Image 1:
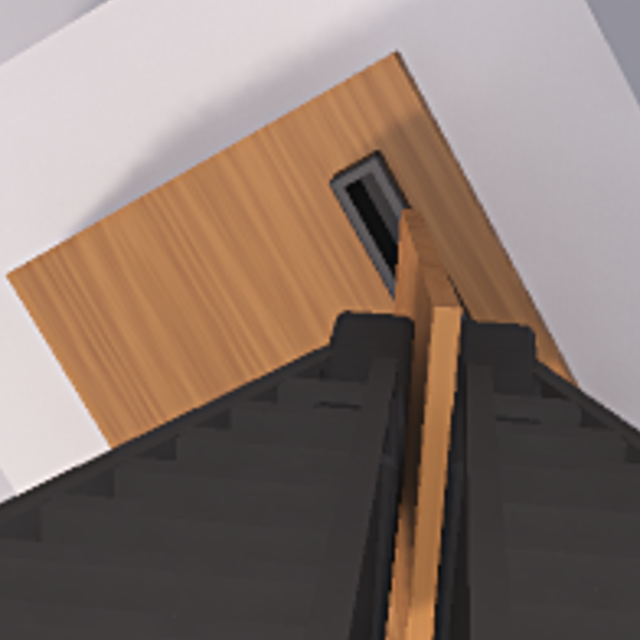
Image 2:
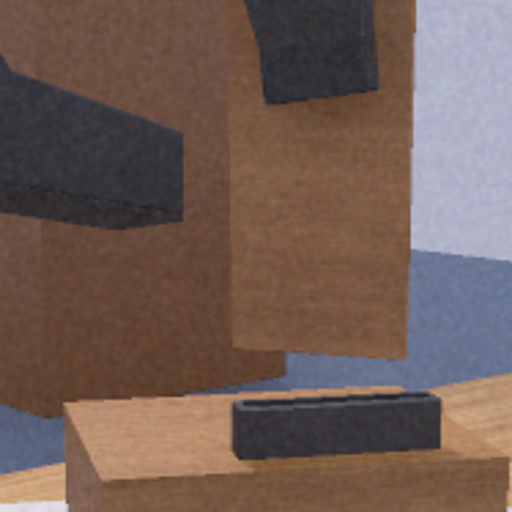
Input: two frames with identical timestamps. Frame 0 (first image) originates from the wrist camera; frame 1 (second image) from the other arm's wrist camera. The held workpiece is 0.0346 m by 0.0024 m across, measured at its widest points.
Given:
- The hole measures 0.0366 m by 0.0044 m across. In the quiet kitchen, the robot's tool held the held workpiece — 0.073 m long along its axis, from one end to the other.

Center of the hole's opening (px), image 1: (422, 296)
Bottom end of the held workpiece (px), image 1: (400, 339)
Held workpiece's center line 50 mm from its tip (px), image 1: (418, 436)
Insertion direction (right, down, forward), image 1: [0.06, -0.24, 0.97]
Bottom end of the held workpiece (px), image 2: (318, 353)
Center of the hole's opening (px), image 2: (336, 399)
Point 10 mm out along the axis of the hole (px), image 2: (337, 348)
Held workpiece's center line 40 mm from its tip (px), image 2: (318, 144)
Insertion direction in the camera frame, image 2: [0.02, 0.97, 0.25]
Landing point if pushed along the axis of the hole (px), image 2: (317, 395)
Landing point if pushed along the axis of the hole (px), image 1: (402, 327)
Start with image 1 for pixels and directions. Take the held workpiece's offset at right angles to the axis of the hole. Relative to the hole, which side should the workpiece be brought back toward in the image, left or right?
Right
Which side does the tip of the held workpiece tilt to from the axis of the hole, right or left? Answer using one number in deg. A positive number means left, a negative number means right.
3
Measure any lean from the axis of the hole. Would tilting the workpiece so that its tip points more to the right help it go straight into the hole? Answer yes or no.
yes
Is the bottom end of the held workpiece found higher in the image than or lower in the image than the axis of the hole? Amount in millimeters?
Lower, 4.4 mm
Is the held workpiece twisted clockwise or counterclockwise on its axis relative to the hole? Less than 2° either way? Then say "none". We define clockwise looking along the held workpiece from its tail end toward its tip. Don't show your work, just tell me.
Clockwise
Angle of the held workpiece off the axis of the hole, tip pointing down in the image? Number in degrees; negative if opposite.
0
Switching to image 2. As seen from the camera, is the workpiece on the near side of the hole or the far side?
far
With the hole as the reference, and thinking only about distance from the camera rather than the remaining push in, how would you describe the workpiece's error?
Further from the camera than the target
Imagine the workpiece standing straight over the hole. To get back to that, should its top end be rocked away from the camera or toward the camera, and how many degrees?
Away from the camera, 3 degrees.
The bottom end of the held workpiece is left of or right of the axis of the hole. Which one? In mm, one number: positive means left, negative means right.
3.7
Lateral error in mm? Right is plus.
-3.7 mm
